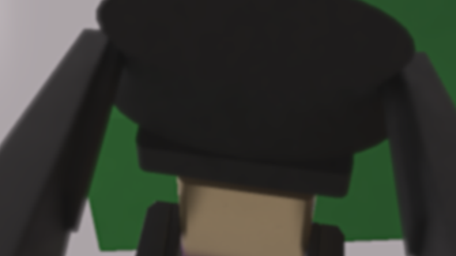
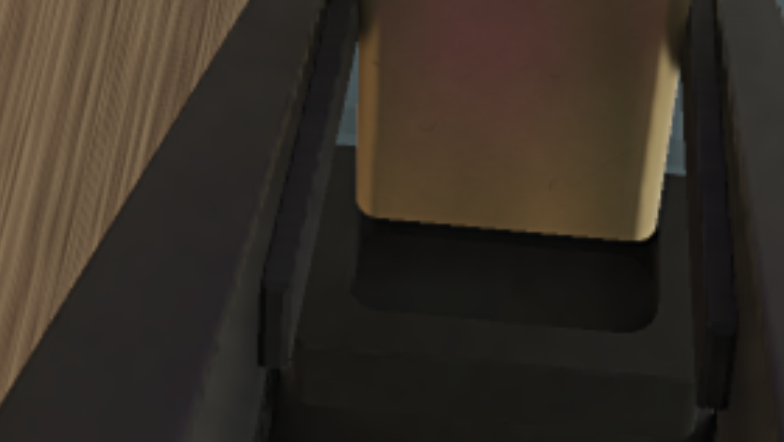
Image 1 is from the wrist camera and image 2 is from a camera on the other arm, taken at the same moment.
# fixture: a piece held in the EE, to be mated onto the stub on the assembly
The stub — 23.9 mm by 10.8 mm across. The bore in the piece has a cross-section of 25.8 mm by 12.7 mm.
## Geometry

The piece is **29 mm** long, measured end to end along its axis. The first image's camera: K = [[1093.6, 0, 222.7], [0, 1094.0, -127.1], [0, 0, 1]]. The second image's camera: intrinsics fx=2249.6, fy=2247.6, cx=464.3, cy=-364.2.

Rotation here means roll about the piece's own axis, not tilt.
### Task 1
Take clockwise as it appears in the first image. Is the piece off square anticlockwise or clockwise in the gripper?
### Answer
clockwise
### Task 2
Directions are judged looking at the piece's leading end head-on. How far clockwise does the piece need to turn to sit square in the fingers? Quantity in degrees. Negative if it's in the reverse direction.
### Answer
4
